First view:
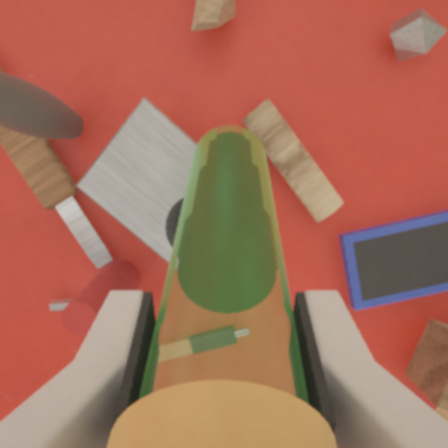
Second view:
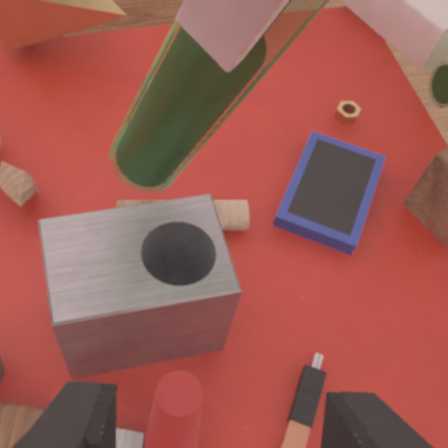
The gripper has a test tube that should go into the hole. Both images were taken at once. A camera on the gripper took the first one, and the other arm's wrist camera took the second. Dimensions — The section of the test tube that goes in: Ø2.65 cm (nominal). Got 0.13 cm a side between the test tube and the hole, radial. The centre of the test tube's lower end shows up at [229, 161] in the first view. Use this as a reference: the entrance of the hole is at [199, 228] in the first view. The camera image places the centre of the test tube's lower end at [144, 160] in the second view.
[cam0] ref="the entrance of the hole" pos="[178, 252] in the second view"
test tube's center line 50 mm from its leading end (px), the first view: [228, 226]
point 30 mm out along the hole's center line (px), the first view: [194, 236]
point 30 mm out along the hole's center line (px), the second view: [182, 206]
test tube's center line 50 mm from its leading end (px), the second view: [192, 88]
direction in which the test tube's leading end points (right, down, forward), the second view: [-0.35, 0.22, 0.91]
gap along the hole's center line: 22 mm
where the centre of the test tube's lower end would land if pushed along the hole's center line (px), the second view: [144, 197]
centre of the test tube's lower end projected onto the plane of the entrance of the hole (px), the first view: [229, 163]
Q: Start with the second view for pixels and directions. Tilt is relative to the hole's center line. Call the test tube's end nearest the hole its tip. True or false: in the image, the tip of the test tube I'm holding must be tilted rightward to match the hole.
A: True
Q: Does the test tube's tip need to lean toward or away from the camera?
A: It needs to lean toward the camera.
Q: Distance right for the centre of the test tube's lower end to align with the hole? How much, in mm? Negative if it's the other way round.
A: 14
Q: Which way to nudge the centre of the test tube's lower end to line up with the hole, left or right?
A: right
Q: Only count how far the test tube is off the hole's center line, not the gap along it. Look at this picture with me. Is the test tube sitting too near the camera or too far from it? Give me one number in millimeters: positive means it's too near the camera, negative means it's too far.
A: -26 mm
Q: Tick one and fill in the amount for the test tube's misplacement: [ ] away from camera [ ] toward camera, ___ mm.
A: Away from camera, 26 mm
